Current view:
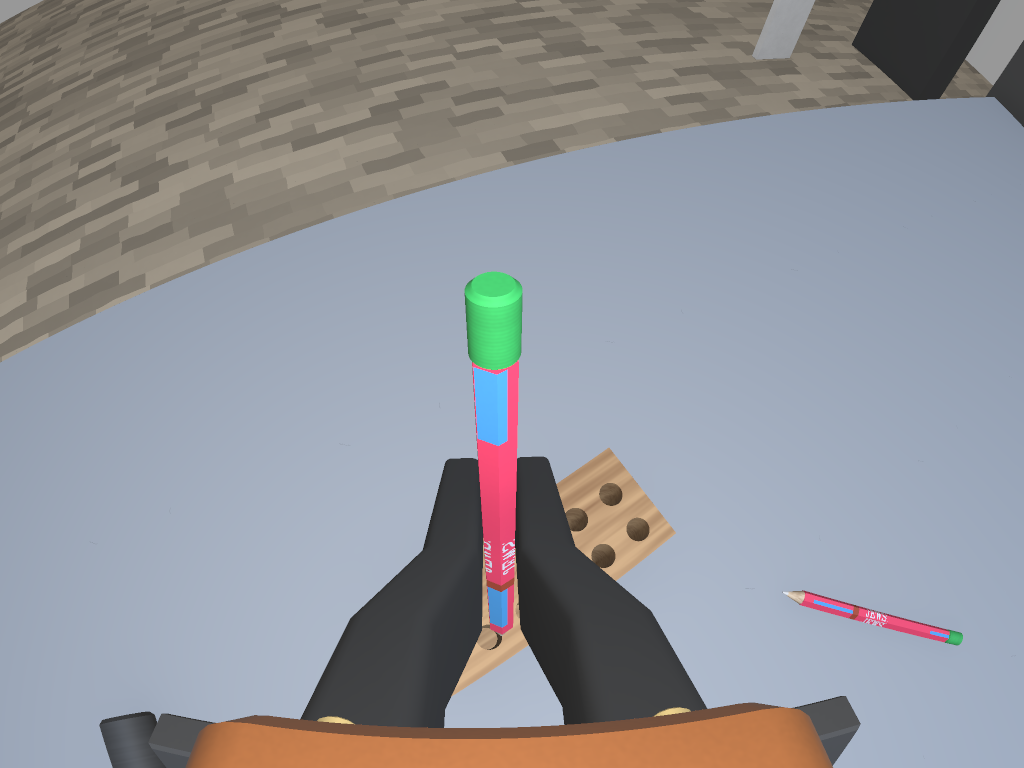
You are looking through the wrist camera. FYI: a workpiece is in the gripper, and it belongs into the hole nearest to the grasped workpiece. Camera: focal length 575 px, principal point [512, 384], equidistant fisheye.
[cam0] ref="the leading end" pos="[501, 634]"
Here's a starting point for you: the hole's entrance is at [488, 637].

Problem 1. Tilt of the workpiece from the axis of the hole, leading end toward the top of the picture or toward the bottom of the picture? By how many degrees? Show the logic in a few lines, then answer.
Leading end at [501, 634]
50 mm back along its center line: [499, 568]
If it were straight, that would be at [512, 630]
The difference has a component of 62.6 px toward the top of the picture
At about 3.99 px/mm, that's 62.6 / 3.99 = 15.7 mm
Its tail end leans asin(15.7 / 50) = 18° that way, so its leading end points toward the bottom of the picture
Answer: 18° down
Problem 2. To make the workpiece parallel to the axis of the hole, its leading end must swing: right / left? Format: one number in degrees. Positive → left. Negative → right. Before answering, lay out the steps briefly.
Leading end at [501, 634]
50 mm back along its center line: [499, 568]
If it were straight, that would be at [512, 630]
The difference has a component of 12.8 px left
At about 4.1 px/mm, that's 12.8 / 4.1 = 3.1 mm
Its tail end leans asin(3.1 / 50) = 4° that way, so its leading end points right
Answer: 4
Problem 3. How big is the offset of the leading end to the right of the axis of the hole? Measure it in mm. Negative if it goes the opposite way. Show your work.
Leading end at [501, 634], hole at [488, 637]
Gap along the axis ≈ 32.2 mm
Pushed straight in, it lands at [496, 636]
Its miss has a component of 7.8 px right
Scale that way ≈ 2.65 px/mm
Offset = 7.8 / 2.65 = 2.9 mm
Answer: 2.9
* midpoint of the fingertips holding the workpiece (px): [497, 502]
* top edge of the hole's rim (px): [489, 624]
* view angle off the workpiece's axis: 20°
